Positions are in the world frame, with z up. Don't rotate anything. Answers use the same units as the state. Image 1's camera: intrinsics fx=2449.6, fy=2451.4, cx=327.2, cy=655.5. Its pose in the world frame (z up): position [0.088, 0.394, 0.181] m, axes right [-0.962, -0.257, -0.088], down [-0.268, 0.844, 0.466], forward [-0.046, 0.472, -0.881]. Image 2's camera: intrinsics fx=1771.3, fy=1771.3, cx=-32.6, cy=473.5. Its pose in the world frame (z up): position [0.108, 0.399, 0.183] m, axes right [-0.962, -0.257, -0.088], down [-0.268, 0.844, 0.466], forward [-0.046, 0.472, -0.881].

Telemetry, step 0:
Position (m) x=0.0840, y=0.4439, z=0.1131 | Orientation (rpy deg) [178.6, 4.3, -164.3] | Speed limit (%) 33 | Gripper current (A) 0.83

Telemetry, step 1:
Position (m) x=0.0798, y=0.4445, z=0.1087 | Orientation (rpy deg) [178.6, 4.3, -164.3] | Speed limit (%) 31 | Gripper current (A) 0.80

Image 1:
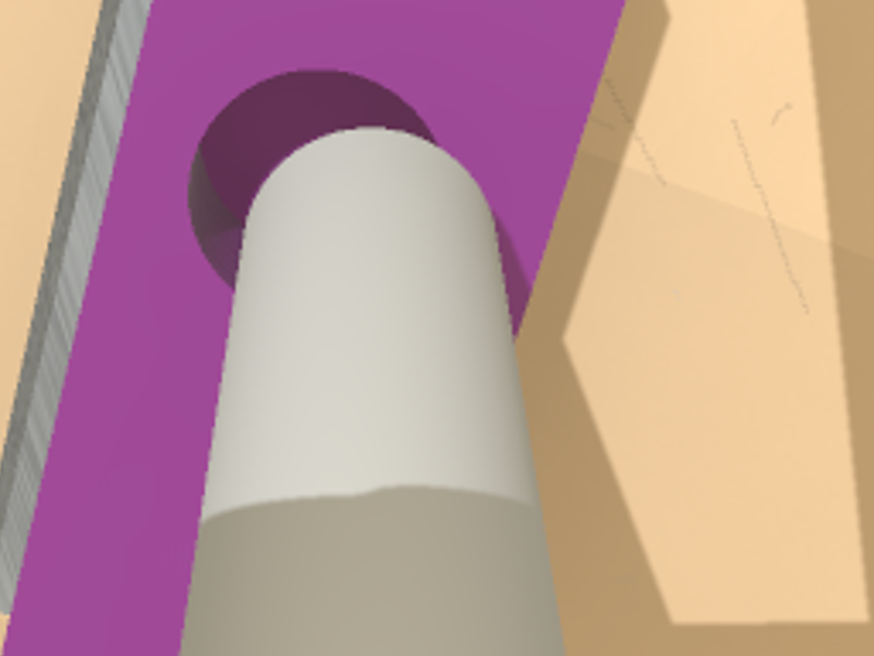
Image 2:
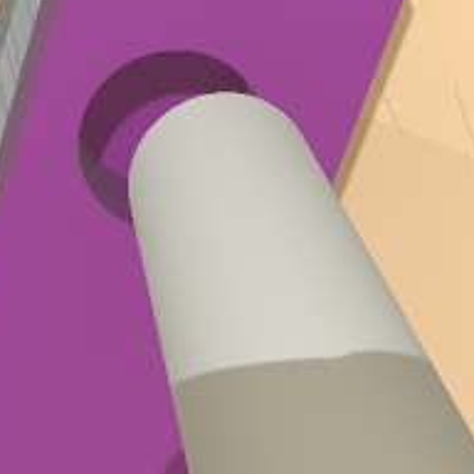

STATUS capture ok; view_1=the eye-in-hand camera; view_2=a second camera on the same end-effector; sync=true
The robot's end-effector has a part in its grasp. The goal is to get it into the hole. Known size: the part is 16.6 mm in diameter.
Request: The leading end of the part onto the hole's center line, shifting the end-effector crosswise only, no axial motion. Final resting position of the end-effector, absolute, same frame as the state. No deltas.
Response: x=0.0833, y=0.4449, z=0.1090

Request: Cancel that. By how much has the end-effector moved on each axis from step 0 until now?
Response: x=-0.0042, y=0.0006, z=-0.0044
